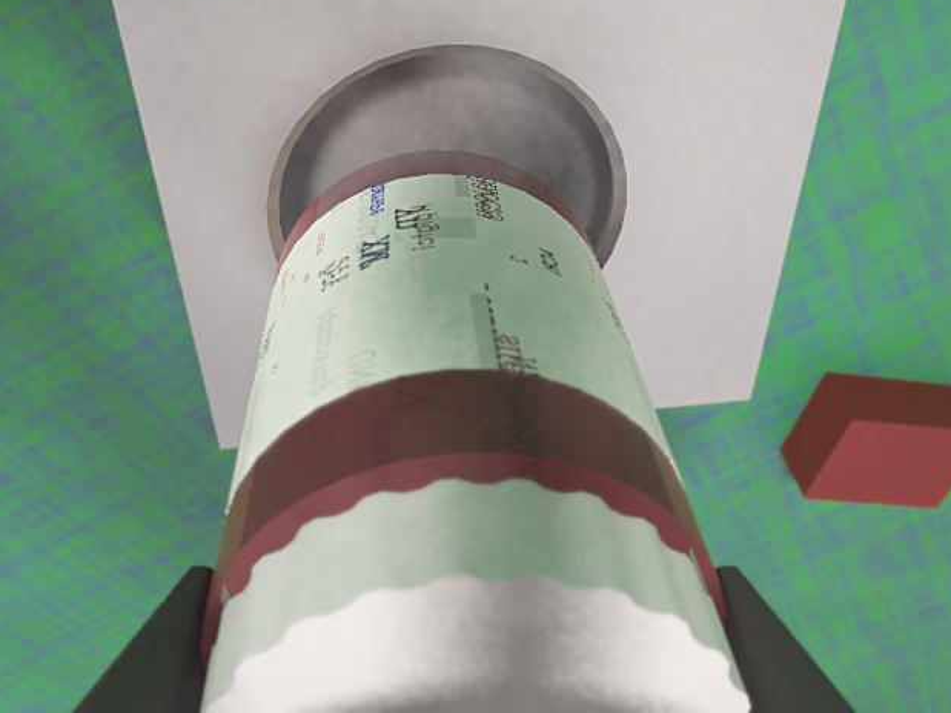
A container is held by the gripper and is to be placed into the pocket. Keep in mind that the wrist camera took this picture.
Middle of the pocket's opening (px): [450, 217]
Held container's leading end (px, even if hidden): [437, 297]
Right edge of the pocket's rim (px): [615, 187]
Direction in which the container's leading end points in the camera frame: [-0.06, -0.53, 0.84]
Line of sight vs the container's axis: 30 degrees
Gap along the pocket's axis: 10.4 mm
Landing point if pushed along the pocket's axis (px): [432, 263]
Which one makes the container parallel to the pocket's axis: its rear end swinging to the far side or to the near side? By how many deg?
Far side, 8 degrees
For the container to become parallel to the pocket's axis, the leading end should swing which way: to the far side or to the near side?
Near side
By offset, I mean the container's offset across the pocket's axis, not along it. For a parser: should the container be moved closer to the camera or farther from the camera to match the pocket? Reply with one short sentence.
It should be moved closer to the camera.
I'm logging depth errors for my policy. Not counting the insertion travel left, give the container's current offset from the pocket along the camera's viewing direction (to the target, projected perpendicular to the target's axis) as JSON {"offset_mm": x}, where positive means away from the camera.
{"offset_mm": 9.0}
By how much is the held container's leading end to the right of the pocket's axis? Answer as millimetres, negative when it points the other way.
-4.7
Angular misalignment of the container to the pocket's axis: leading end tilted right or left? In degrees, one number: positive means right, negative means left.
2
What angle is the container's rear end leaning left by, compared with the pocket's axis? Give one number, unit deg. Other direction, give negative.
2
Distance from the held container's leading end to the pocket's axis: 10.1 mm
